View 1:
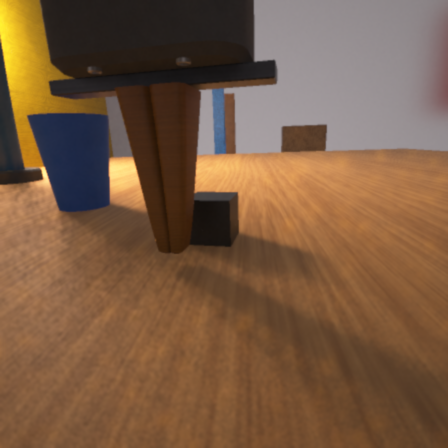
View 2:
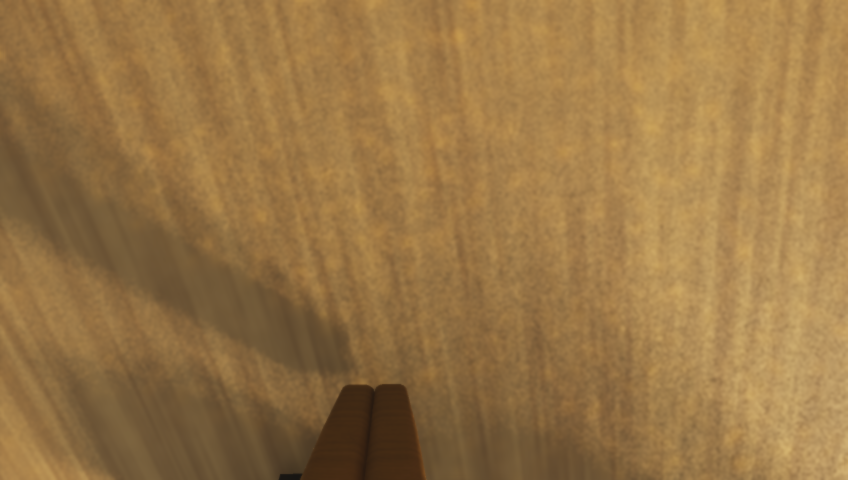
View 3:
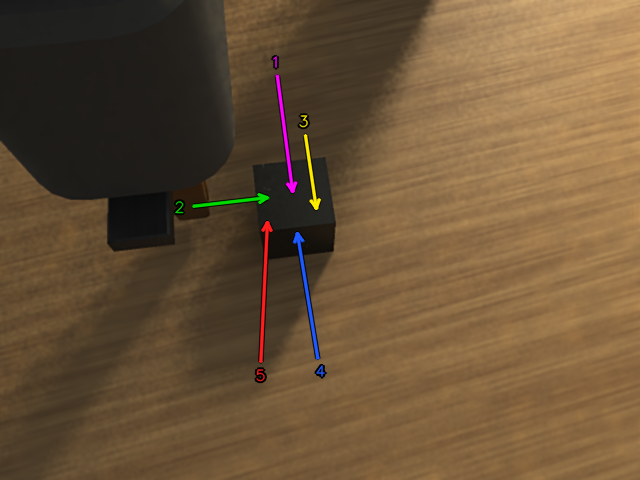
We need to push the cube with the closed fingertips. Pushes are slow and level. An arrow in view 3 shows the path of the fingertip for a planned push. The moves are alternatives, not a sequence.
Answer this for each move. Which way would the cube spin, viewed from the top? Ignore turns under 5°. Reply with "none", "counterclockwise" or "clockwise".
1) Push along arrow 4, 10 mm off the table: none
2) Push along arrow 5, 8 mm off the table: clockwise
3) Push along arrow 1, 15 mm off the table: none
